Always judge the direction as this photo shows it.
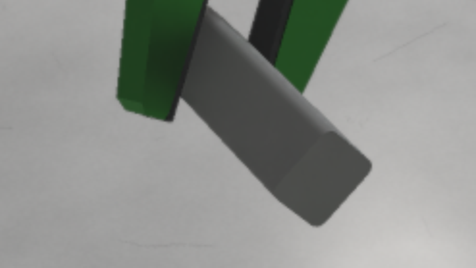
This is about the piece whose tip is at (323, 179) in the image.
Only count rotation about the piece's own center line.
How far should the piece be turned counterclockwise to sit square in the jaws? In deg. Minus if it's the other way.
16
